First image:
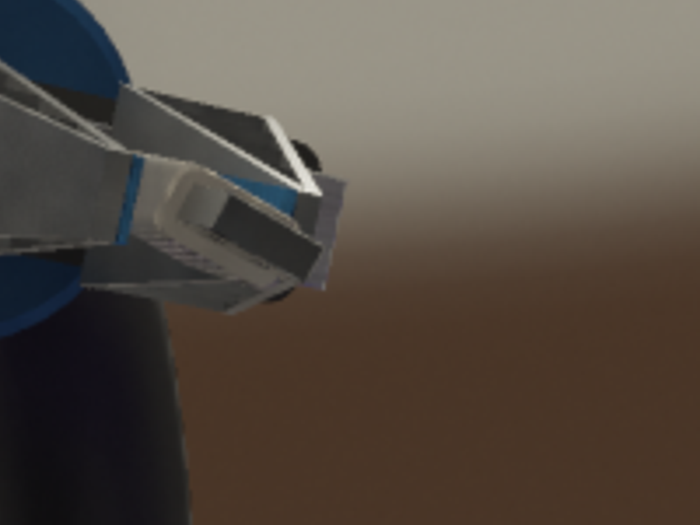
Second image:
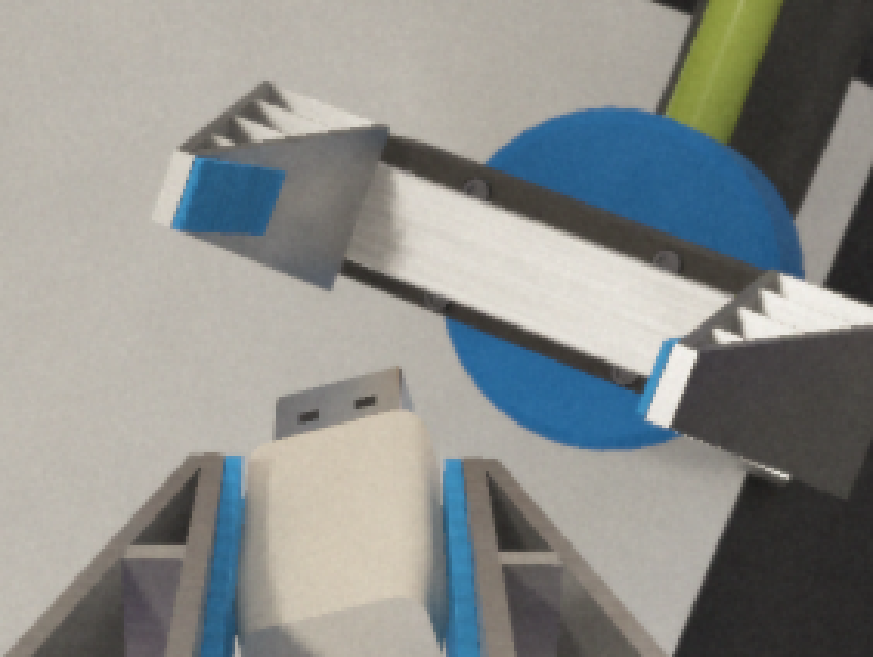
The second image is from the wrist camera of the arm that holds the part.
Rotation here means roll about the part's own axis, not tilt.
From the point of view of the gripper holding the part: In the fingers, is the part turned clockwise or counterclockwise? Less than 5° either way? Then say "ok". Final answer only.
counterclockwise
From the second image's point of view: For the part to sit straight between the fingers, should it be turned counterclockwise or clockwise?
clockwise
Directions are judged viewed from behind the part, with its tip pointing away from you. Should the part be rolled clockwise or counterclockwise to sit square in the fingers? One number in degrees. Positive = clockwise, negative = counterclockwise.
17
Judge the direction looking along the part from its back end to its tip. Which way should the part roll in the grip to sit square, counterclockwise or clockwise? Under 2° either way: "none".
clockwise
